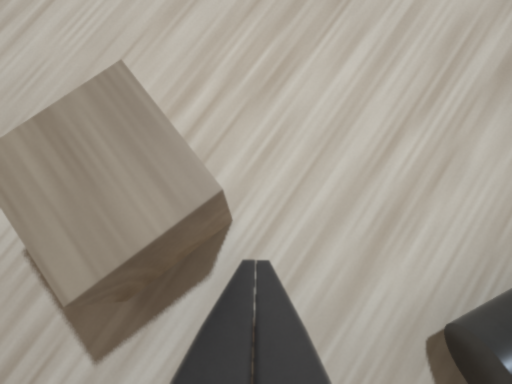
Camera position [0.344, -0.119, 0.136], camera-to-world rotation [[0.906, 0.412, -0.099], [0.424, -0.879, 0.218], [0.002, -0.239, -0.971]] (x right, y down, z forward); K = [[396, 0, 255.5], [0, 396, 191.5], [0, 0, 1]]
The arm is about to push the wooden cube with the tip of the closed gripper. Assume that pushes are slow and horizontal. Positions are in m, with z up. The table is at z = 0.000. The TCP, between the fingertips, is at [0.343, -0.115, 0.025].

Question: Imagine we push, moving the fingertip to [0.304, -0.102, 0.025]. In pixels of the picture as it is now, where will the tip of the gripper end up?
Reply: [152, 174]

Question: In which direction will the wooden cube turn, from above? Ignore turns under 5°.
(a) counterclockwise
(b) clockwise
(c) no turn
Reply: a

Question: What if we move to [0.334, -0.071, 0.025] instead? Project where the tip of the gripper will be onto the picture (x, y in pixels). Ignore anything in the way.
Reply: [290, 126]
